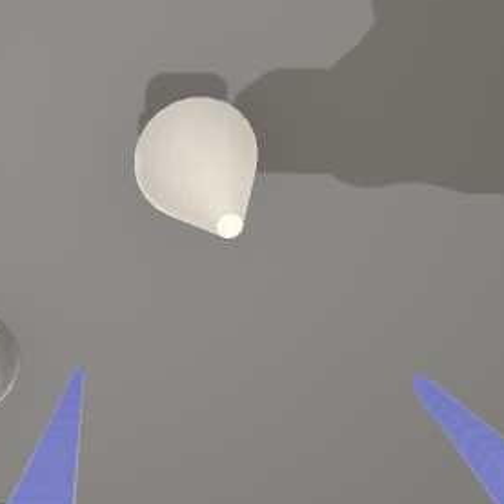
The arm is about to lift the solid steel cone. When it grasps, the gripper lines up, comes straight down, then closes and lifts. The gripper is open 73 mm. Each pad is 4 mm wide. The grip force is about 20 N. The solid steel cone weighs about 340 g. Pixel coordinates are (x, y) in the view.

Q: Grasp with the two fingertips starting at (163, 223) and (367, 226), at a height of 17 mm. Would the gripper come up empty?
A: Yes.
